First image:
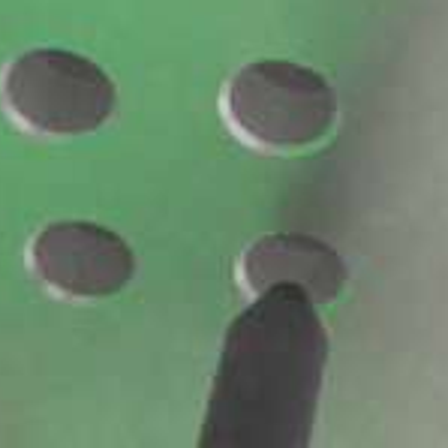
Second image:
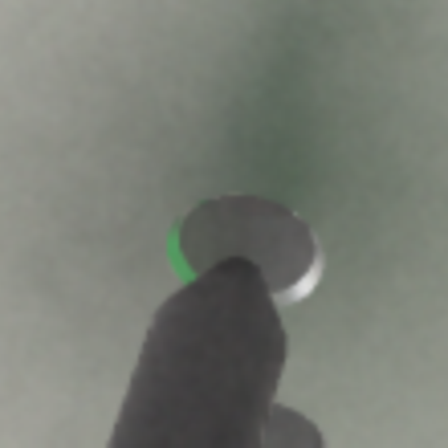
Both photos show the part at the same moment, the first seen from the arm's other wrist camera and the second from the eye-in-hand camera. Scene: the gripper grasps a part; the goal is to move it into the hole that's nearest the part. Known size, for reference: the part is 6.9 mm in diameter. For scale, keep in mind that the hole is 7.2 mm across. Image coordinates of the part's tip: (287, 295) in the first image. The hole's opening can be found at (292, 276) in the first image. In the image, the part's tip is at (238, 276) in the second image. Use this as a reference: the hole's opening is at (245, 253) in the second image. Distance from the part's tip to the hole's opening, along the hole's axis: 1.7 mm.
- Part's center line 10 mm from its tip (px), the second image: (189, 431)
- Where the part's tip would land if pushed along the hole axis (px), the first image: (292, 277)
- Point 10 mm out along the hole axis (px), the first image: (260, 389)
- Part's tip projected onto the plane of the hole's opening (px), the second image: (245, 251)
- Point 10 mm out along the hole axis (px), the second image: (204, 407)
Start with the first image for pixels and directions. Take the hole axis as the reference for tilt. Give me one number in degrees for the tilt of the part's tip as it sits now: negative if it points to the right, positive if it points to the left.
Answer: +2°
